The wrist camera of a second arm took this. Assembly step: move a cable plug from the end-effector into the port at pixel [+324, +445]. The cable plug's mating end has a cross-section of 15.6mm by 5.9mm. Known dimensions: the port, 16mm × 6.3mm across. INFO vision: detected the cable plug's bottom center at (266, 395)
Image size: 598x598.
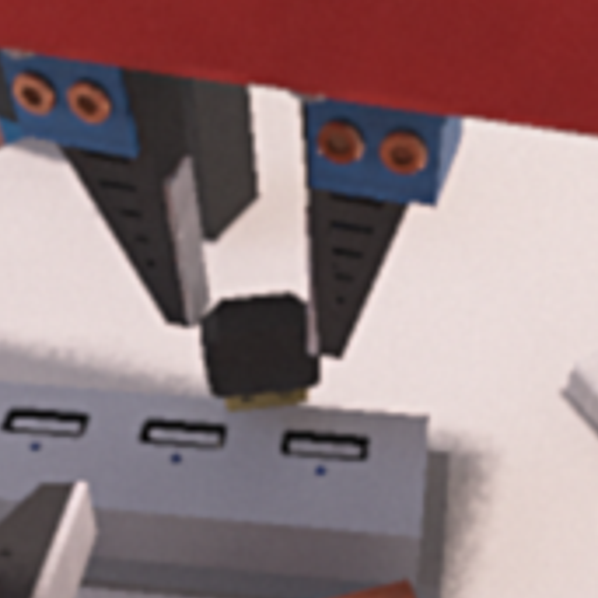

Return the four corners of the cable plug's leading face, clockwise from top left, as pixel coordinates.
(223, 386), (306, 377), (310, 404), (225, 413)

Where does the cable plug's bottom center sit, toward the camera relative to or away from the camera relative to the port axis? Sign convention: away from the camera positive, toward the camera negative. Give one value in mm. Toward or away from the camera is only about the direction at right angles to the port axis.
11.9

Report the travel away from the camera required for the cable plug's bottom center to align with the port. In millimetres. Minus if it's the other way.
-11.9

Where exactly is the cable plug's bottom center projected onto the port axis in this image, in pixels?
(324, 441)

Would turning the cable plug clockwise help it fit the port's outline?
Yes.

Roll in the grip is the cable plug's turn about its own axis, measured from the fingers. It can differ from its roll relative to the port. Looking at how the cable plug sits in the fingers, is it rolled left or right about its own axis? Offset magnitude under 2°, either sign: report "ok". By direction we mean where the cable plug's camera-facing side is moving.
right

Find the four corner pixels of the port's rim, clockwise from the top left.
(283, 428), (370, 435), (367, 463), (277, 455)

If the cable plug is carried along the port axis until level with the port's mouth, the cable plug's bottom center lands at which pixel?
(266, 399)

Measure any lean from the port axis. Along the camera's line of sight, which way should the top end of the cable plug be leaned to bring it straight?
Away from the camera

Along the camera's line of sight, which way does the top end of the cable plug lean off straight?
Toward the camera

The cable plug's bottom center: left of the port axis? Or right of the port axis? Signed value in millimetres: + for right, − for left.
-9.9
